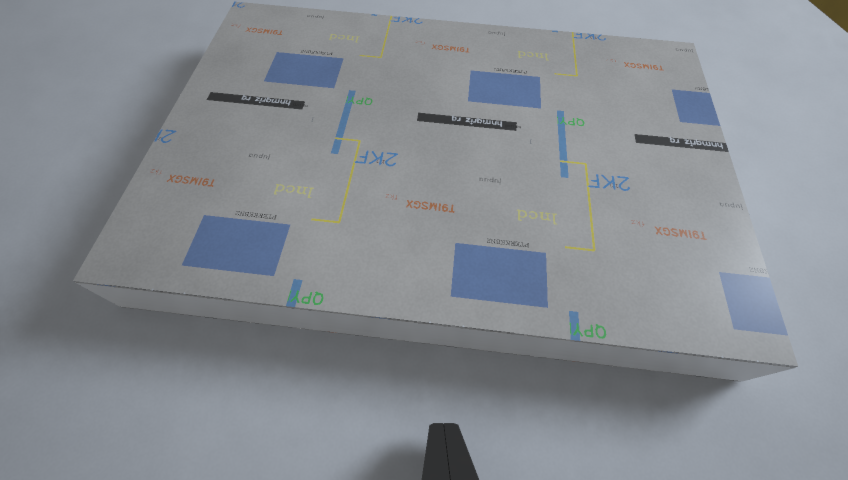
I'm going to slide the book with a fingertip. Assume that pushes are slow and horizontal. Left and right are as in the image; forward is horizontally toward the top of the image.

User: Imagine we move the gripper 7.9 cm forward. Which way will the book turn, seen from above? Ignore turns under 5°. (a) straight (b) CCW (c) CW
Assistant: a
